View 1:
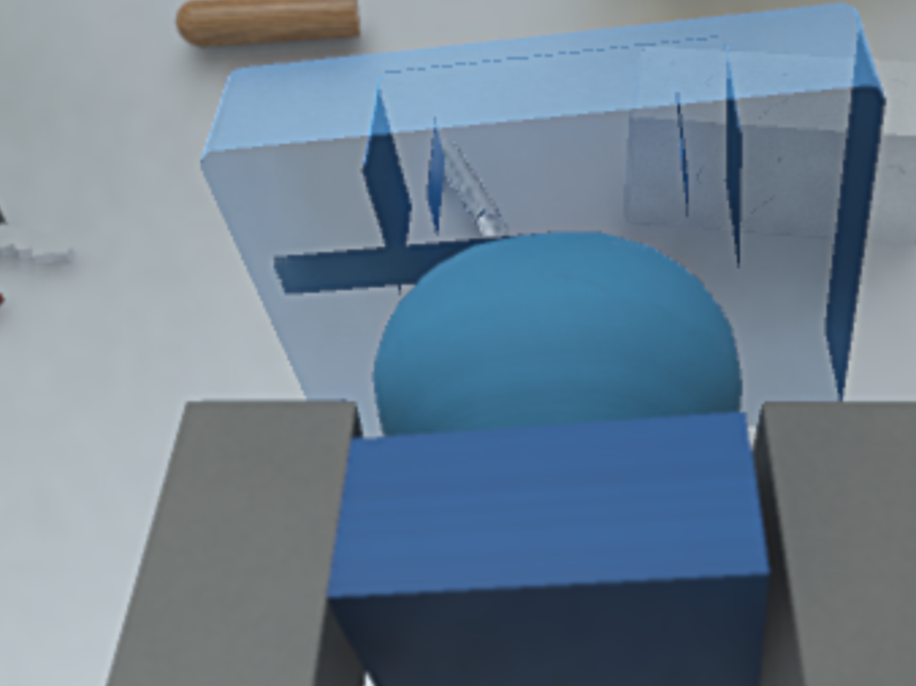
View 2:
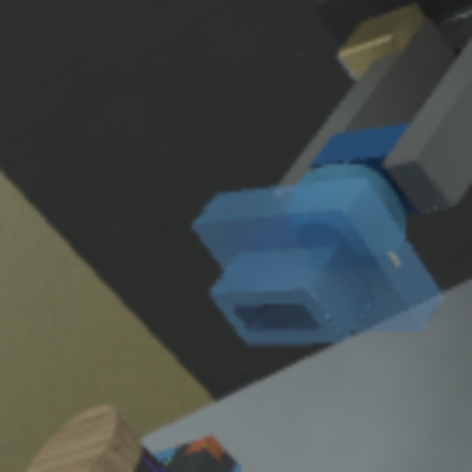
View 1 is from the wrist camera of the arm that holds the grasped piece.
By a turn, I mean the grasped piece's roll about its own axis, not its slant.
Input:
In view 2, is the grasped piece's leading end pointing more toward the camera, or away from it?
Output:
Toward
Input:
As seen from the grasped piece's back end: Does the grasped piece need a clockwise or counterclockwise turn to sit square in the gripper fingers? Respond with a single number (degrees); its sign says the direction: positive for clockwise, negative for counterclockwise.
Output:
6
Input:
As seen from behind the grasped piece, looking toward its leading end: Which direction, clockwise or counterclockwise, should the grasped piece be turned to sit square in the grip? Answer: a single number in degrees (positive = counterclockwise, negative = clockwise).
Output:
-6
